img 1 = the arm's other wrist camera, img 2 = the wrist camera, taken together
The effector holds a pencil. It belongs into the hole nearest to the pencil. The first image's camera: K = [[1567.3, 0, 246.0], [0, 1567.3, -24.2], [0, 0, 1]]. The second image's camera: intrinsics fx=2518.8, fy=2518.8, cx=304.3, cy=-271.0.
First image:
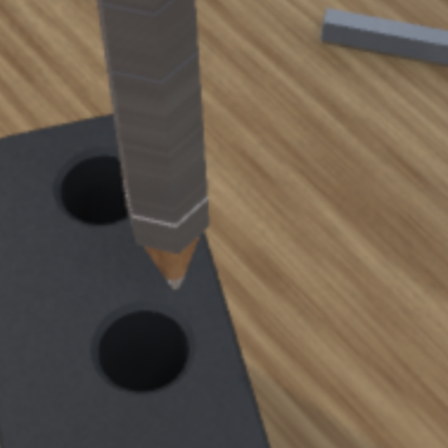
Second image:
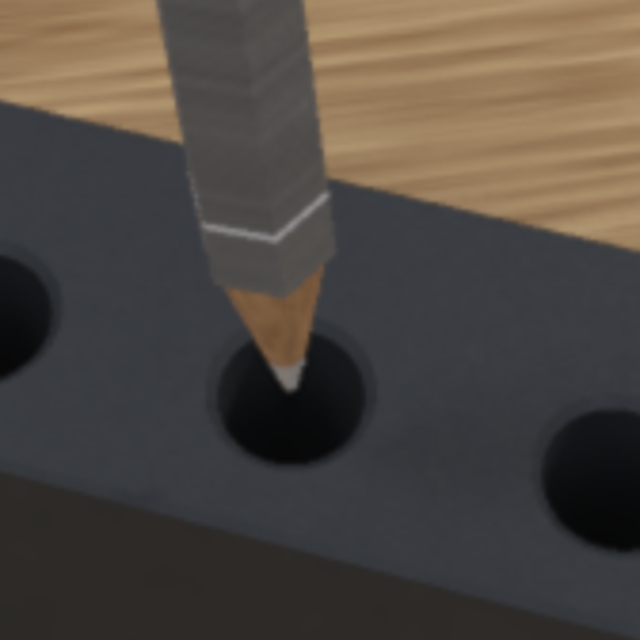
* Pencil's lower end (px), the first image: (175, 285)
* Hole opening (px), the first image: (143, 347)
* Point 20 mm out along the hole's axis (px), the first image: (135, 264)
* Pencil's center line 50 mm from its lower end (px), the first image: (152, 72)
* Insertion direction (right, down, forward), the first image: [0.00, 0.68, 0.73]
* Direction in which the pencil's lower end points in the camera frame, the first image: [0.01, 0.60, 0.80]
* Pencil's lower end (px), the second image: (290, 383)
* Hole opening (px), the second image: (291, 390)
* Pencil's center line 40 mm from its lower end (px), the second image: (236, 49)
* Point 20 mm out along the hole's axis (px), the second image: (290, 260)
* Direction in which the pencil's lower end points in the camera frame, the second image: [0.08, 0.73, 0.68]
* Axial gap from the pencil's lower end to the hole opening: 0.0109 m
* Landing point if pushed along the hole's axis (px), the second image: (290, 451)
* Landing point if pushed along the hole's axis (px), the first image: (178, 329)
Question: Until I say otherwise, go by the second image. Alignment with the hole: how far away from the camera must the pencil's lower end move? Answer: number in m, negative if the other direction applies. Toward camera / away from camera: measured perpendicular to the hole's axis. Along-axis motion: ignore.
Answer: 0.0053
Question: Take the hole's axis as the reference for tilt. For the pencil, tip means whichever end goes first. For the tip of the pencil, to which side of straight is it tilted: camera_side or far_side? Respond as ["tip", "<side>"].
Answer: ["tip", "camera_side"]
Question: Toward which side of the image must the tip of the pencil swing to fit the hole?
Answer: Left
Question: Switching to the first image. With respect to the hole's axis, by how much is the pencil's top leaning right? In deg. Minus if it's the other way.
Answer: -1
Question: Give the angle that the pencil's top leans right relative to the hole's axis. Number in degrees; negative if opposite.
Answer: -1
